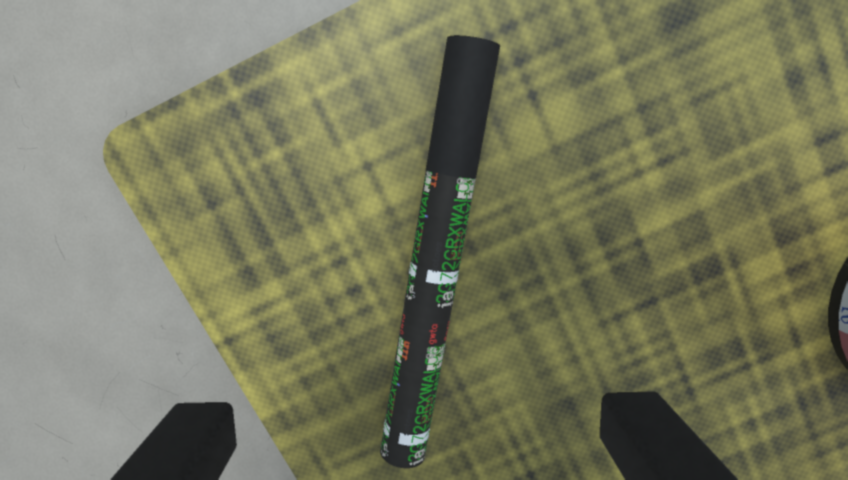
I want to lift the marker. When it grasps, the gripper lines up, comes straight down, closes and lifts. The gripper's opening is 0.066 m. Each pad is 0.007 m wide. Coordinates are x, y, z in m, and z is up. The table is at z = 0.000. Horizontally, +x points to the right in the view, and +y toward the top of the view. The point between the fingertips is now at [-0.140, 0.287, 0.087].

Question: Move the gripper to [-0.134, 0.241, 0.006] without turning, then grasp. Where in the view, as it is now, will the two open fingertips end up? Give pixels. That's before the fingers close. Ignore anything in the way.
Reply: [340, 415] and [526, 410]

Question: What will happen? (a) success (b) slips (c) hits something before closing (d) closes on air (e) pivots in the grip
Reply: a
